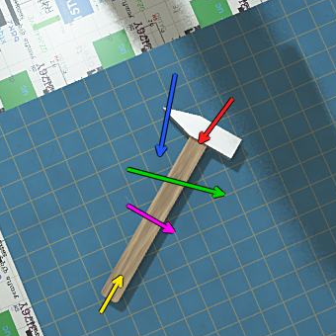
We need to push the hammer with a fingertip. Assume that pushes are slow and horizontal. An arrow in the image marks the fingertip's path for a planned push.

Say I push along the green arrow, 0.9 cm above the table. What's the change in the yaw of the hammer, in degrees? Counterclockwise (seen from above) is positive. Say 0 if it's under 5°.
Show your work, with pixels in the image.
The push goes from (128, 169) to (222, 194).
In the image, it goes mostly right.
The center of mass is at (199, 144).
The push's line passes below the center of mass.
Pushing right, below the center of mass, turns it counterclockwise.
Answer: 58
